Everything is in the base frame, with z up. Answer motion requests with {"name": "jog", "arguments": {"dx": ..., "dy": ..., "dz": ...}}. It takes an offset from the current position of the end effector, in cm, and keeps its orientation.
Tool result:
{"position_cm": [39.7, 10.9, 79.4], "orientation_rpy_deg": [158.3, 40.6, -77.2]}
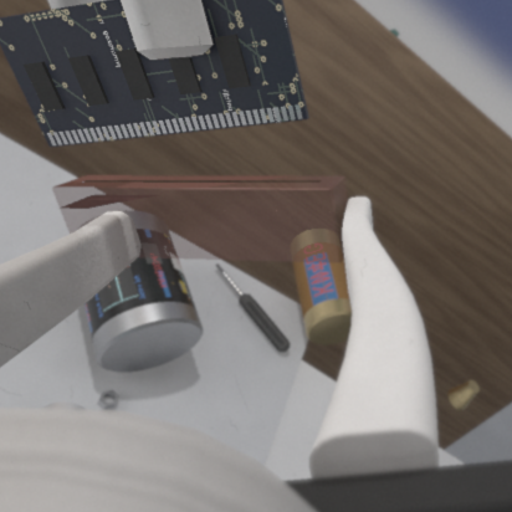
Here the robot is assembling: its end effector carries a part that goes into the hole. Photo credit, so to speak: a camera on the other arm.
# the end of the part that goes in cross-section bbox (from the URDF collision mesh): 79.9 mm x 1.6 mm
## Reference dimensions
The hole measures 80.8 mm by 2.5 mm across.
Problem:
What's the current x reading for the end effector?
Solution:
39.7 cm

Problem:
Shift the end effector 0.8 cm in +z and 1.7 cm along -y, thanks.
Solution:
{"name": "jog", "arguments": {"dx": 0.0, "dy": -1.7, "dz": 0.8}}

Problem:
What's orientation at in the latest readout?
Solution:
[158.3, 40.6, -77.2]
